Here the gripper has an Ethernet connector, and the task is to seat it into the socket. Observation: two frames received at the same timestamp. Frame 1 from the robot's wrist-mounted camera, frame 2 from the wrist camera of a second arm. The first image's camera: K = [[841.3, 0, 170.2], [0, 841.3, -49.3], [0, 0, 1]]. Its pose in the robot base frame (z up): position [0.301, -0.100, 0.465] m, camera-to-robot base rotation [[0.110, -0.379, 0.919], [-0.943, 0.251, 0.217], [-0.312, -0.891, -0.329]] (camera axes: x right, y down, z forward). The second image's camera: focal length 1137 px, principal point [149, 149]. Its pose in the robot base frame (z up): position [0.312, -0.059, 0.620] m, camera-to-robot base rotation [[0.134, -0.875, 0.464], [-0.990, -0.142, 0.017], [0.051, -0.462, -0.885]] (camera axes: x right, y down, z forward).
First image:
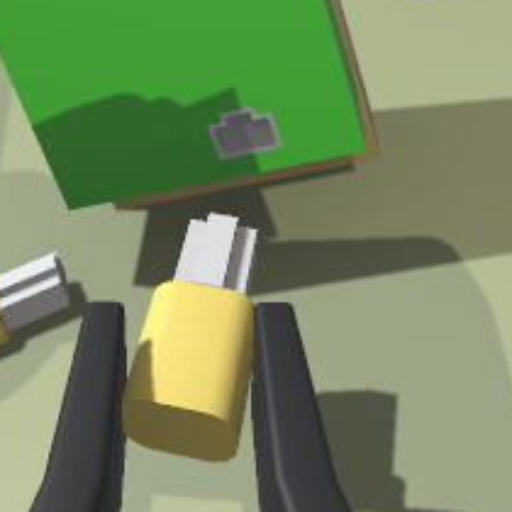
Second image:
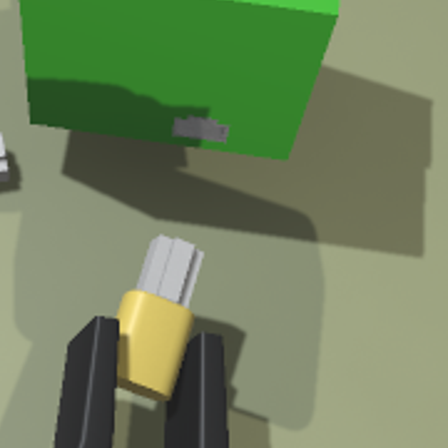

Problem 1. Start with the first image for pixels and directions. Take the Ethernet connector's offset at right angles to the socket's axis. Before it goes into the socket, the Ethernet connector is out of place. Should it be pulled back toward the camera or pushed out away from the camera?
Pushed out
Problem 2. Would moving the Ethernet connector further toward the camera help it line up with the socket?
No
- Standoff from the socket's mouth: 34 mm
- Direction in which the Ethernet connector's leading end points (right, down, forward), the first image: [0.24, -0.47, 0.85]
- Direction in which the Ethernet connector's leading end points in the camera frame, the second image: [0.29, -0.87, 0.39]
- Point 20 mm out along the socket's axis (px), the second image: [191, 200]
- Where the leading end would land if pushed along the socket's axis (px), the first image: [232, 126]
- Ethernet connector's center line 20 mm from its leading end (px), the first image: [200, 335]
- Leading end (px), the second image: [177, 246]
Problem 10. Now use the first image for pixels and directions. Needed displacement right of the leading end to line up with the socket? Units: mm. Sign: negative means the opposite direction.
+3
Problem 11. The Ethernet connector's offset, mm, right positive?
-3 mm
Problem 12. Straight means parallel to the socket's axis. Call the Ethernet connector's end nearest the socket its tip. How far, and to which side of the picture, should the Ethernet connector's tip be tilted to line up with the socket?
7° to the left
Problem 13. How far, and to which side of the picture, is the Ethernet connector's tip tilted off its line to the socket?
7° to the right
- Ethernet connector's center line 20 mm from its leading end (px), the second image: [153, 323]
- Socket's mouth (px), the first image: [245, 136]
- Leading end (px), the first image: [223, 236]
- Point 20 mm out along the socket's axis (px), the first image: [242, 197]
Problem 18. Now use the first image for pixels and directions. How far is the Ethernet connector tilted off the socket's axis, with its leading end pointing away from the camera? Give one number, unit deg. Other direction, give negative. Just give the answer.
-7
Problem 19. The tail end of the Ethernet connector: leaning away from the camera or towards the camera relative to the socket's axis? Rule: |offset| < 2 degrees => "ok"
Away
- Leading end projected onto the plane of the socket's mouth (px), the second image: [194, 123]
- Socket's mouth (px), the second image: [200, 130]
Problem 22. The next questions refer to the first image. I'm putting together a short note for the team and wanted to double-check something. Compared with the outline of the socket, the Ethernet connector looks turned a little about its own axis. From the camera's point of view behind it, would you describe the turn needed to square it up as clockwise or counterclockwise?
Counterclockwise
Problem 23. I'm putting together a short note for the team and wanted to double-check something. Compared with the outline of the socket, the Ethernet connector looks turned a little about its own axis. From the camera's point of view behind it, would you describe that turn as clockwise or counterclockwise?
Clockwise
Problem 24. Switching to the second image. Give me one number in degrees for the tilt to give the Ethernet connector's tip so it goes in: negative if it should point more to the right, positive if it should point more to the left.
+9°
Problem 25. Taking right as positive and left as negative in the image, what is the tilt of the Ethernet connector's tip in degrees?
9°
